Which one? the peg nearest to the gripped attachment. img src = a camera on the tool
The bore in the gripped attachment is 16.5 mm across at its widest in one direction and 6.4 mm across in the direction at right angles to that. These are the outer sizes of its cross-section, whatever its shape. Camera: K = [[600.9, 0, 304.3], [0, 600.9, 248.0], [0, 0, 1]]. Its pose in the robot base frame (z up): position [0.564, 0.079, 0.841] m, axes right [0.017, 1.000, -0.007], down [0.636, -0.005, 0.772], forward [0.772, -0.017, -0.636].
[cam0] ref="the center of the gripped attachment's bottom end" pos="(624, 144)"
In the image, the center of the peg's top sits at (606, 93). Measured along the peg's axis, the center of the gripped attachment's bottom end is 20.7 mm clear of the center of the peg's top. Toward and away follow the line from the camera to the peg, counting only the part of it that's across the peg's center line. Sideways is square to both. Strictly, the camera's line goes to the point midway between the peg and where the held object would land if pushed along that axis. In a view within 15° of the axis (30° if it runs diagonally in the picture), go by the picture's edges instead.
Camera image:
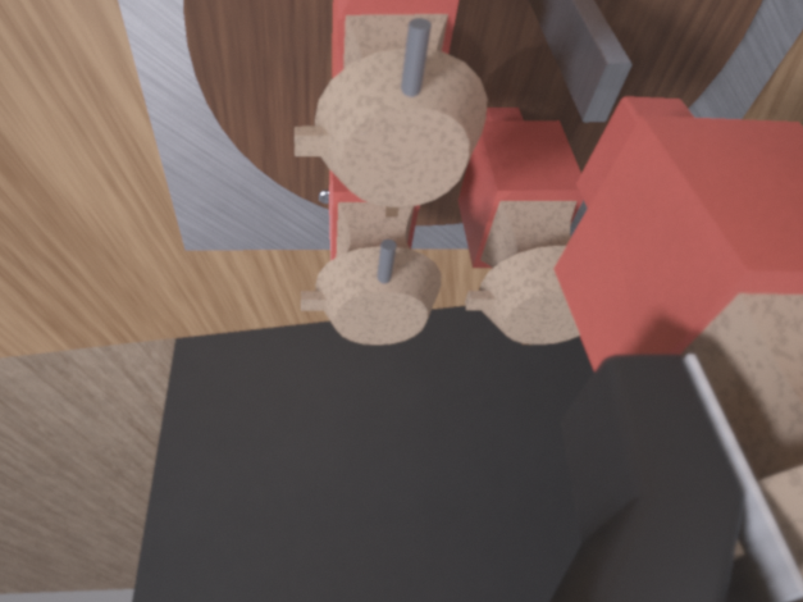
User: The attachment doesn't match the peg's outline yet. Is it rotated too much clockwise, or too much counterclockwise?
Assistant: It's rotated too much clockwise.

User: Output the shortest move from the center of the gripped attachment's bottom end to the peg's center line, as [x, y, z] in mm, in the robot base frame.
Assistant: [3.5, 4.2, 0.0]

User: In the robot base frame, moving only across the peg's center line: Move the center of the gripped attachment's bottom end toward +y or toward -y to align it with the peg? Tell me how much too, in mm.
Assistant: +y, 4.2 mm

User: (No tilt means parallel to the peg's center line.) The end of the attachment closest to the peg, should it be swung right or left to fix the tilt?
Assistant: It should be swung right.

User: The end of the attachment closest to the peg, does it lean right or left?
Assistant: It leans left.

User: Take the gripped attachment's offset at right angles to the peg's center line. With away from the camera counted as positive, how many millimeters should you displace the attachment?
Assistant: 5.3 mm

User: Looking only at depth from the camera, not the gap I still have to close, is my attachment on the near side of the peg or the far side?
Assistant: It's on the near side.

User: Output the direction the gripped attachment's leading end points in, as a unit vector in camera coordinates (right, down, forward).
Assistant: [-0.03, -0.74, 0.67]

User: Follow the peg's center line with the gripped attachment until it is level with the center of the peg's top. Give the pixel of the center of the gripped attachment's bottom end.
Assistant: (592, 80)

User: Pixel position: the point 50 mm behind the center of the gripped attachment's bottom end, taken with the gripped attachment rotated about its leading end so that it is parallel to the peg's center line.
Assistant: (745, 385)
